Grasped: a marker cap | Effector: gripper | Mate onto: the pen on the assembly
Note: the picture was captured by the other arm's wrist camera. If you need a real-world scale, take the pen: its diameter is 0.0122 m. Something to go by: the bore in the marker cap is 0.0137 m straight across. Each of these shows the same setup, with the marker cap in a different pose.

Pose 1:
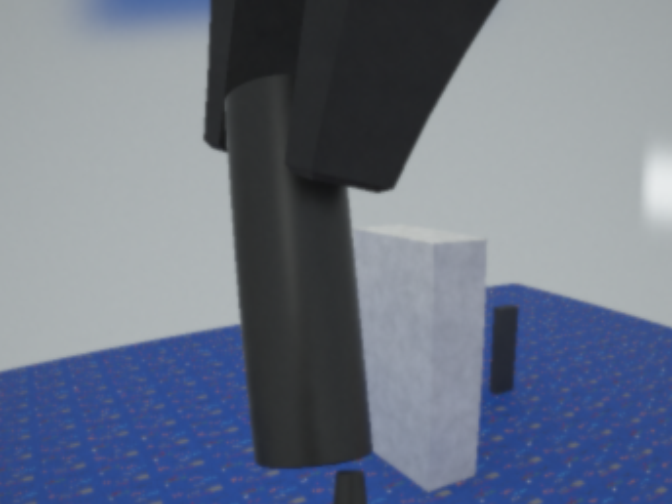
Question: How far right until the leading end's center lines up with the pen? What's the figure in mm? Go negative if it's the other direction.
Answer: 5
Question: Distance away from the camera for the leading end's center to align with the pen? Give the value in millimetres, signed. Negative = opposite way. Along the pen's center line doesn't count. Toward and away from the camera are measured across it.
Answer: -6
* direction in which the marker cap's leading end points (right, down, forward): [0.09, 0.99, 0.08]
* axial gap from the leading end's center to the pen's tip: 1 mm

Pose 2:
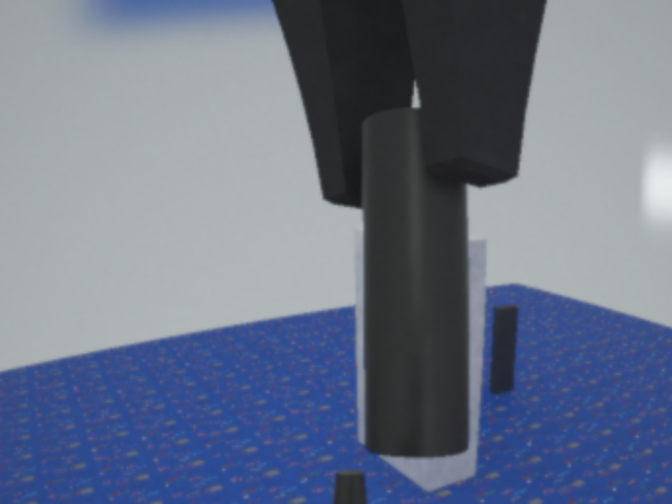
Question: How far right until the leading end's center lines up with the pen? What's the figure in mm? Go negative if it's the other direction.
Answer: -9
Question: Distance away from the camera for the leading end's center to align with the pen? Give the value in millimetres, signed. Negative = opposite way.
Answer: -17
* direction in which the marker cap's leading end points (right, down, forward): [0.01, 1.00, 0.09]
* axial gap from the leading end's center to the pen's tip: 0 mm

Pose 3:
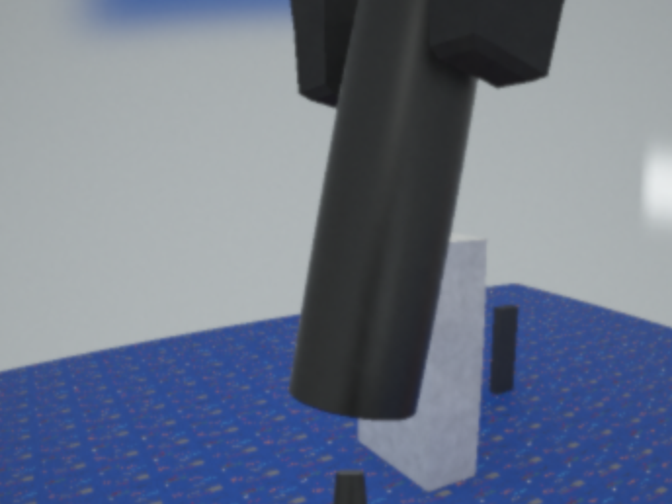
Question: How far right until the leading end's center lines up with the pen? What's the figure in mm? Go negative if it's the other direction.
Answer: 0
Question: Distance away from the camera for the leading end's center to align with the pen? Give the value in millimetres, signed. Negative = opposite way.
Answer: 0
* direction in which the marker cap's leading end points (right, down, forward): [-0.17, 0.96, 0.24]
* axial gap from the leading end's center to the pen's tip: 9 mm

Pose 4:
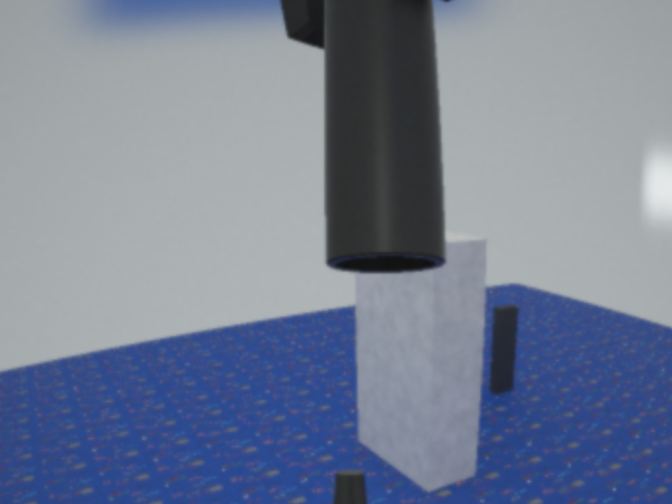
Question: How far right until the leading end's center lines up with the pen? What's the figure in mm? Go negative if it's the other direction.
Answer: -5
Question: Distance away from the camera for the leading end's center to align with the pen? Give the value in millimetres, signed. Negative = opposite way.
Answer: -6
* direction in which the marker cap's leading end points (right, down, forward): [0.01, 1.00, 0.07]
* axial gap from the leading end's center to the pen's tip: 27 mm

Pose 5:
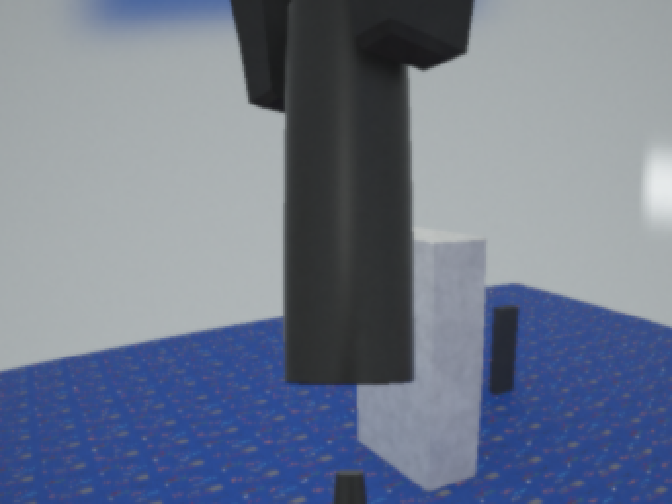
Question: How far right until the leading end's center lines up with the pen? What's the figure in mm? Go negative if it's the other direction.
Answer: 0
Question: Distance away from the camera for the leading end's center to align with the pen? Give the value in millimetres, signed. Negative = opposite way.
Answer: 0
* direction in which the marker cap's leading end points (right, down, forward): [0.01, 1.00, 0.09]
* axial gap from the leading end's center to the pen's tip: 12 mm

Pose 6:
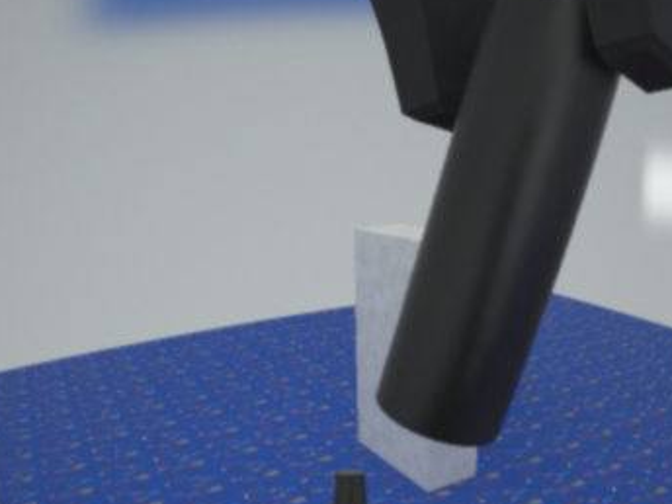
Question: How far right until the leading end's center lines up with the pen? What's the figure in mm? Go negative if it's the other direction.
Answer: -11
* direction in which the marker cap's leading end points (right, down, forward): [-0.25, 0.88, 0.40]
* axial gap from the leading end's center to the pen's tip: 7 mm

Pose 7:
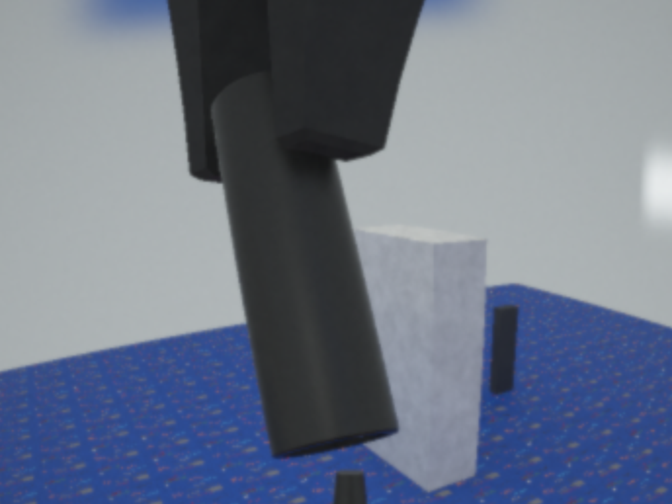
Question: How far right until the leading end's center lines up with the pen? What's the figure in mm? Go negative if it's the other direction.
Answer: 2
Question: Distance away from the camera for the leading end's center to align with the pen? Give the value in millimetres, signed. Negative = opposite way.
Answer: 1
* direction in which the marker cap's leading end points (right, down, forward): [0.21, 0.97, -0.13]
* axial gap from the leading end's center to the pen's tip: 4 mm
